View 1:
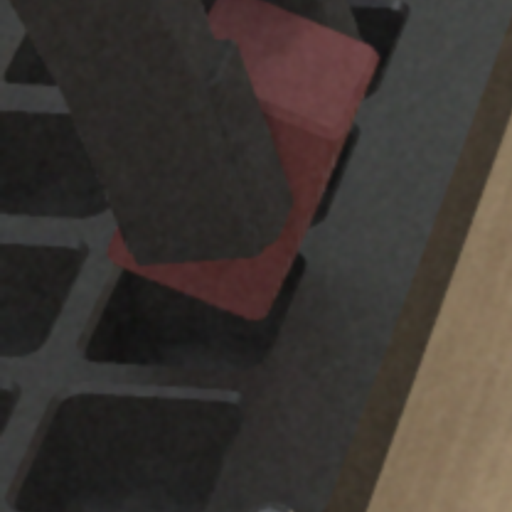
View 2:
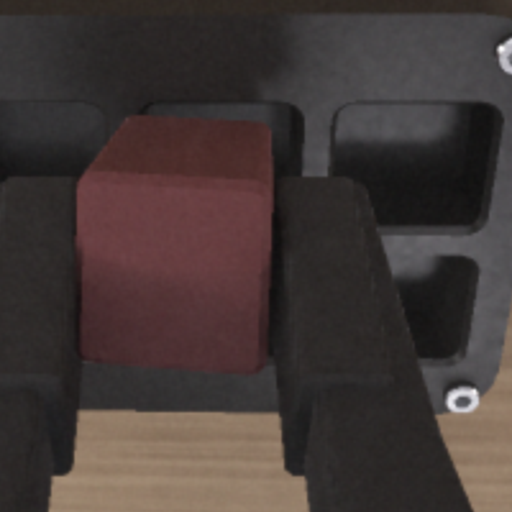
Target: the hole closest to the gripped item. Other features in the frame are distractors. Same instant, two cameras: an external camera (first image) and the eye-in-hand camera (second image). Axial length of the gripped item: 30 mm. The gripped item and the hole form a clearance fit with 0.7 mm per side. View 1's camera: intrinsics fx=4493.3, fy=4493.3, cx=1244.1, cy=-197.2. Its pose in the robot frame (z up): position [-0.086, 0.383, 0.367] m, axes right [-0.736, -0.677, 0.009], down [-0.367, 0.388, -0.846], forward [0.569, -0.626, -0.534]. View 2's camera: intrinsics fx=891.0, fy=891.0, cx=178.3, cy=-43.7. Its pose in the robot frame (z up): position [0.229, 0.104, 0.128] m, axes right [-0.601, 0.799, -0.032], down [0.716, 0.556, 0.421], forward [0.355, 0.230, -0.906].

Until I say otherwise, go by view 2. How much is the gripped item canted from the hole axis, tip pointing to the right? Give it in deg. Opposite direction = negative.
4
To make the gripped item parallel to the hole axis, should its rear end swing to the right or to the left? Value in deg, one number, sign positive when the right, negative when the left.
4
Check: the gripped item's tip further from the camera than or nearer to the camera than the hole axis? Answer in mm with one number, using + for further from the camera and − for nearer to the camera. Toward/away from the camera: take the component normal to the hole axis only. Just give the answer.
-1.2
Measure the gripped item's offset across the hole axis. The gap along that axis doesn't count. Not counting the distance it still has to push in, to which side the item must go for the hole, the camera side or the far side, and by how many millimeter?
To the far side, 1.2 mm.
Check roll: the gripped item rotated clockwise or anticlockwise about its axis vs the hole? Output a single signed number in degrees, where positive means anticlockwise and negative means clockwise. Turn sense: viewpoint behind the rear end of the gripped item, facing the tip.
-1
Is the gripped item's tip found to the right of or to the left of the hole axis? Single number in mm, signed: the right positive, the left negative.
-3.4
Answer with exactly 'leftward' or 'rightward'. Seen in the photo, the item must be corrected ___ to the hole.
rightward
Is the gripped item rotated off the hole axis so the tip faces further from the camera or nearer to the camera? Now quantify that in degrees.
23° further
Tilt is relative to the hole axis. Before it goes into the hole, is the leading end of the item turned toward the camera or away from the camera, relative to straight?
away
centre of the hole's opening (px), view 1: x=192, y=304
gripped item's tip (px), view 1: x=204, y=249
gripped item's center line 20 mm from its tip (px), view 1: x=255, y=123
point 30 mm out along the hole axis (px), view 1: x=162, y=102
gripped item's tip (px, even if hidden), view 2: x=195, y=190
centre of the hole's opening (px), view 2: x=219, y=170
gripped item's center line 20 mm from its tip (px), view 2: x=180, y=241
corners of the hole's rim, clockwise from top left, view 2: x=140, y=106, x=299, y=107, x=293, y=230, x=146, y=229
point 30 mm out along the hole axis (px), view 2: x=222, y=343
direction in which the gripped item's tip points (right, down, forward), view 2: [0.10, -0.03, 0.99]
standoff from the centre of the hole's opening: 5.7 mm
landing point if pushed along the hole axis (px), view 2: x=195, y=163
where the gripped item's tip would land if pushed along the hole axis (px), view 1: x=210, y=287
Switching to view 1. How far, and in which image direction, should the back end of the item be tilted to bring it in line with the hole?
23° to the left
